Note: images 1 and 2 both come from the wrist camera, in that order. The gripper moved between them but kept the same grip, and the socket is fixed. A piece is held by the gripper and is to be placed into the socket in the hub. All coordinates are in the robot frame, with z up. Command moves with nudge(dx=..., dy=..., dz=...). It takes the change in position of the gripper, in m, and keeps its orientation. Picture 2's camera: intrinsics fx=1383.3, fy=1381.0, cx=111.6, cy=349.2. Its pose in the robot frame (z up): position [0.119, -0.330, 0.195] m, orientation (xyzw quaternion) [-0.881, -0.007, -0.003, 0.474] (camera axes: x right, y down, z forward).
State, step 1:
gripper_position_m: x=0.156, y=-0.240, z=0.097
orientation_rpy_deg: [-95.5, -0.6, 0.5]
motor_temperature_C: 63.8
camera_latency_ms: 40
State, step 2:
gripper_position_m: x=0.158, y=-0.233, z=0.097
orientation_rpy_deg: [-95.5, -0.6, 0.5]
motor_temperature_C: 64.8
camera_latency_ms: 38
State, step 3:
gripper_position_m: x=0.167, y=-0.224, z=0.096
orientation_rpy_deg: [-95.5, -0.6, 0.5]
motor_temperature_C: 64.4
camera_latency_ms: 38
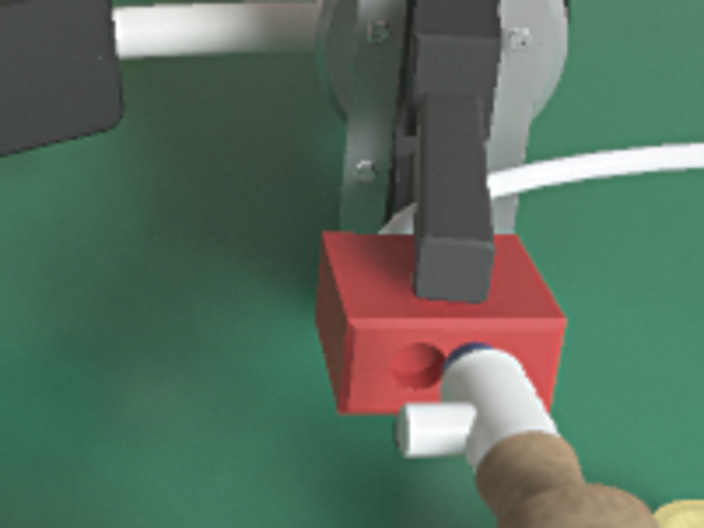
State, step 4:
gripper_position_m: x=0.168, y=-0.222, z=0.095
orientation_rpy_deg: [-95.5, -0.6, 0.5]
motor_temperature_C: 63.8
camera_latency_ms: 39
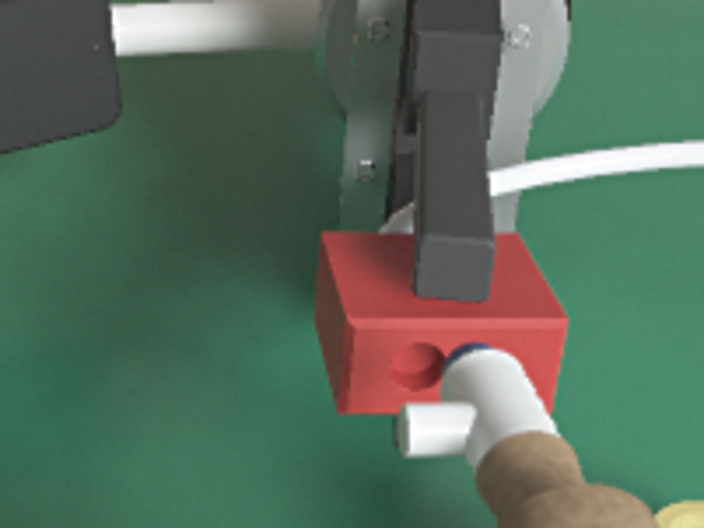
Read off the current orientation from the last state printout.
[-95.5, -0.6, 0.5]
